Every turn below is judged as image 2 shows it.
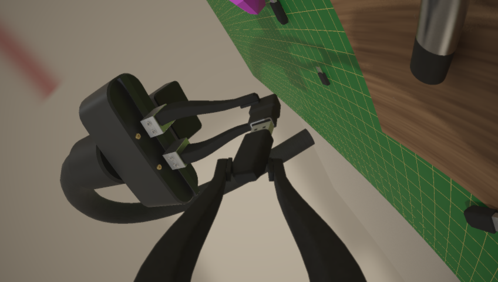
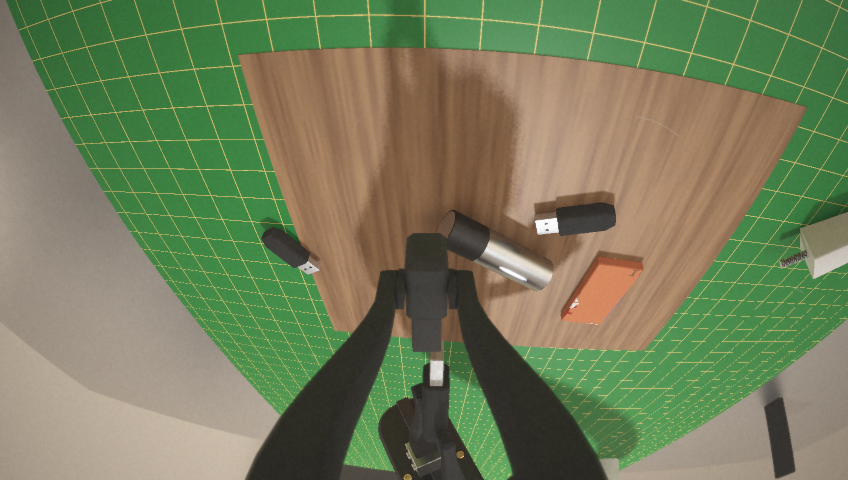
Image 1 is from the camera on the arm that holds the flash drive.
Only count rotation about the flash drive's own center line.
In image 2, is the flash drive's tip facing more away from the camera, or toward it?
toward
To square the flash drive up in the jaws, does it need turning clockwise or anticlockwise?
anticlockwise
